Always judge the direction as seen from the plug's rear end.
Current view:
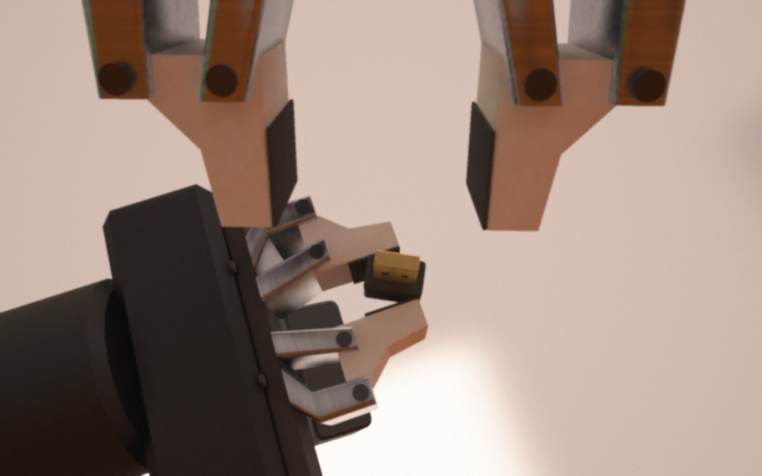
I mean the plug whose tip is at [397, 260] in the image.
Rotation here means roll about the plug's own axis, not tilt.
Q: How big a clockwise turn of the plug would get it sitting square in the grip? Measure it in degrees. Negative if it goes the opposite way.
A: 27
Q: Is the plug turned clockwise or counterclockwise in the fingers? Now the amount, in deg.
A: counterclockwise, 27°
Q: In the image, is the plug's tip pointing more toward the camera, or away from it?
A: toward
